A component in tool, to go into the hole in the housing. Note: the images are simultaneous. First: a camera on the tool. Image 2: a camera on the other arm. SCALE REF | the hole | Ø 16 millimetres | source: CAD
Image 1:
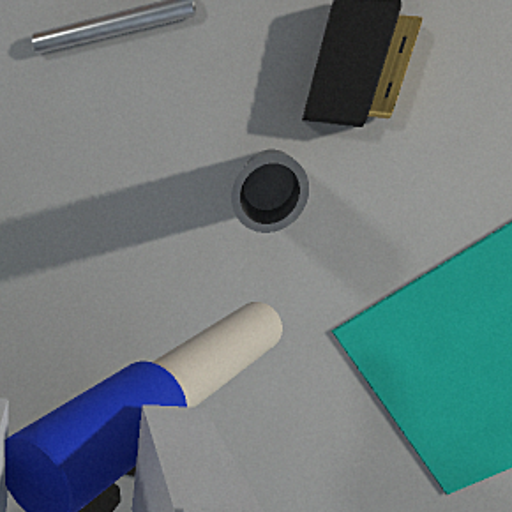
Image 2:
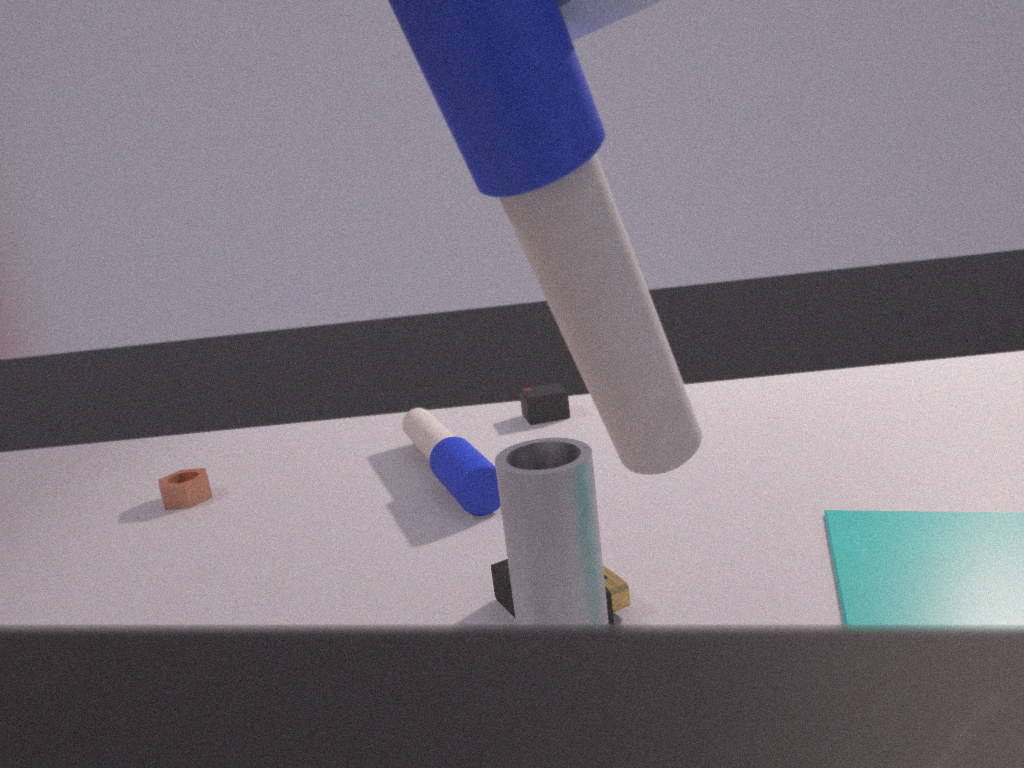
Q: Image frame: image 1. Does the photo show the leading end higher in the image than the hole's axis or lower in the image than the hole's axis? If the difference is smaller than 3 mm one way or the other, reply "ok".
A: Lower
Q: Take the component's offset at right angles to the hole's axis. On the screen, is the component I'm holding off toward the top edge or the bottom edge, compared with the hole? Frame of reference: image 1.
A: bottom
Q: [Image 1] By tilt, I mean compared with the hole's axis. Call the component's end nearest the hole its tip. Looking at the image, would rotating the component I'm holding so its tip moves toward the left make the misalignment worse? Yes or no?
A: No
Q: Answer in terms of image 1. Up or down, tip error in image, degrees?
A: Up 5°
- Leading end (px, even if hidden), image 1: [259, 325]
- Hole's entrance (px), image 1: [269, 194]
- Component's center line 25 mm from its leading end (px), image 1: [217, 354]
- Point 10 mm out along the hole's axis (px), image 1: [269, 197]
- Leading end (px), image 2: [661, 448]
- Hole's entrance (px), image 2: [543, 455]
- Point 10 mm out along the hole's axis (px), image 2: [538, 410]
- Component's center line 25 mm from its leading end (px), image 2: [614, 336]
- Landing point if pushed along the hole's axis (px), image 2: [665, 499]
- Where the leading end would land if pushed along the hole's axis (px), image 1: [259, 316]
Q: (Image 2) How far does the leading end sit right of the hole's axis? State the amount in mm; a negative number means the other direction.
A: 22.7
